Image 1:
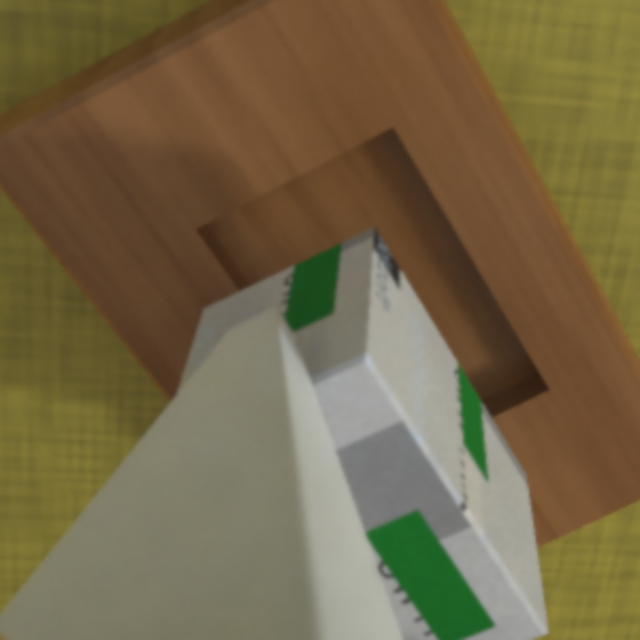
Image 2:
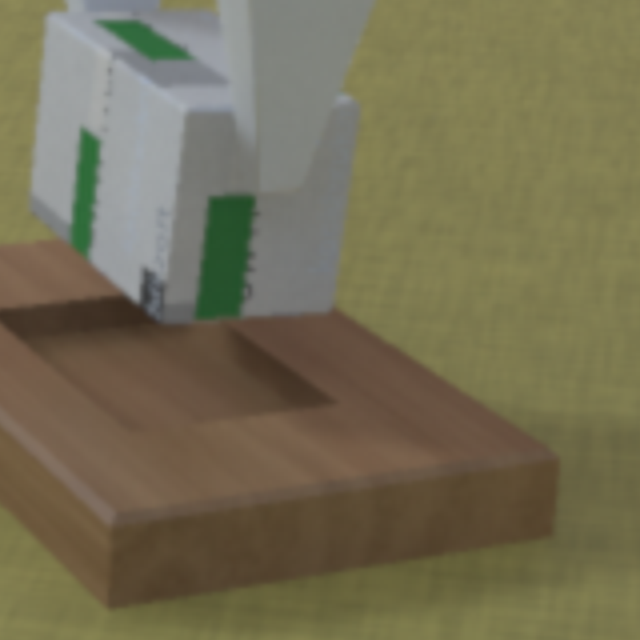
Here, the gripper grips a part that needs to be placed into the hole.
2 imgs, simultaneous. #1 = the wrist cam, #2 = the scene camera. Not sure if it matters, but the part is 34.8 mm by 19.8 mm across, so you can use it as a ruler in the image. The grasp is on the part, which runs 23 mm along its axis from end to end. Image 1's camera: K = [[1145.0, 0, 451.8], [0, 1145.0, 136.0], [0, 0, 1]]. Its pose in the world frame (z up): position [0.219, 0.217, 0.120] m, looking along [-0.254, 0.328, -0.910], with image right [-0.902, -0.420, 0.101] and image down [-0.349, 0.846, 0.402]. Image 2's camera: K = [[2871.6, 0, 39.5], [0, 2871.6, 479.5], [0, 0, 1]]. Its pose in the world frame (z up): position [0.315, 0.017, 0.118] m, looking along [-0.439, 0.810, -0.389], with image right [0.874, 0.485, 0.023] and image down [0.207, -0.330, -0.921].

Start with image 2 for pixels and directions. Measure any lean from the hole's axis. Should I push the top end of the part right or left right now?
Left
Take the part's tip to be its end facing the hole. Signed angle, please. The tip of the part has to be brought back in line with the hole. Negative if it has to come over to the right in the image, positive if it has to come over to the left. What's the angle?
-4°
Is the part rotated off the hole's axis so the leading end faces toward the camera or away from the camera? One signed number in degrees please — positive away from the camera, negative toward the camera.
+1
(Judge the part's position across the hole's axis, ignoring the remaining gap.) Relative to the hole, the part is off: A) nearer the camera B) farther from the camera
B
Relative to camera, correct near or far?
Near
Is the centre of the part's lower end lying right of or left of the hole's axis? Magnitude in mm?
Right, 2 mm
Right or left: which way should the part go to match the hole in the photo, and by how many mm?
Left, 2 mm
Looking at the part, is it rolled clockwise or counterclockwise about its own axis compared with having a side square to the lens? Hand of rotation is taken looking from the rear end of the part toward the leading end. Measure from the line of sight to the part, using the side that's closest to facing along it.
Counterclockwise
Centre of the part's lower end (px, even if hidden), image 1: [371, 392]
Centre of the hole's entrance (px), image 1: [381, 313]
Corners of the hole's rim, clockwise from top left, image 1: [195, 229], [393, 127], [549, 389], [371, 475]
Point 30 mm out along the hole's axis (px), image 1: [396, 496]
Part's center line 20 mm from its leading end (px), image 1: [364, 523]
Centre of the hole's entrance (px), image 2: [155, 355]
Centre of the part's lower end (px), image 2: [175, 262]
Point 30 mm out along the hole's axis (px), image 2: [167, 85]
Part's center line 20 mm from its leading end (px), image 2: [195, 83]
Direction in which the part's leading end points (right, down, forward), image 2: [-0.09, 0.91, 0.41]
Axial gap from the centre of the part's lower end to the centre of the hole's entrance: 9 mm
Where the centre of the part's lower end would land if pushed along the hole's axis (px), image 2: [171, 344]
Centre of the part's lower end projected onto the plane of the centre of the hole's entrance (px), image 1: [368, 342]
